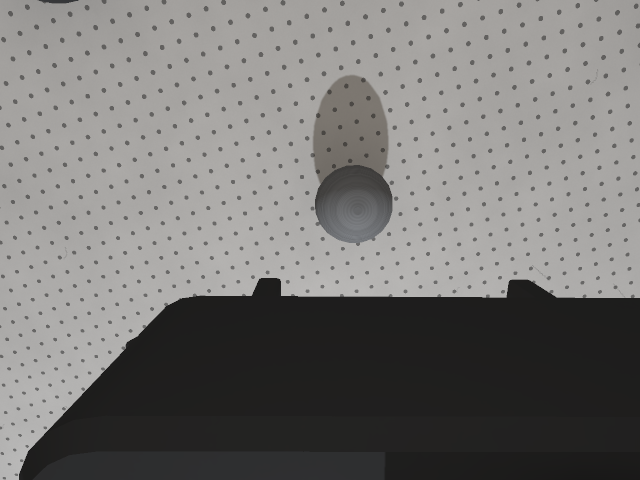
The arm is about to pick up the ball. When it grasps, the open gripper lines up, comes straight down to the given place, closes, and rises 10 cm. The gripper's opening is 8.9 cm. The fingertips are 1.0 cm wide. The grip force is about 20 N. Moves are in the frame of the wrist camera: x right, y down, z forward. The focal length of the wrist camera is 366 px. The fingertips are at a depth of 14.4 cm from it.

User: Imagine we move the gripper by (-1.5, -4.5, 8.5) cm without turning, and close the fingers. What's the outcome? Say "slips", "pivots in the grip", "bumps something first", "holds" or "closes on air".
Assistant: holds

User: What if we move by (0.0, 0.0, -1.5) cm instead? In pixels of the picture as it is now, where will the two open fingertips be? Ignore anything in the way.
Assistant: (276, 299) and (527, 300)

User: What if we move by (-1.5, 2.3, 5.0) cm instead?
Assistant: (263, 322) and (431, 322)

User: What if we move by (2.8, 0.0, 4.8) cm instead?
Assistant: (343, 279) and (512, 280)

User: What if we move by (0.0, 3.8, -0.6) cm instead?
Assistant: (279, 395) and (513, 396)
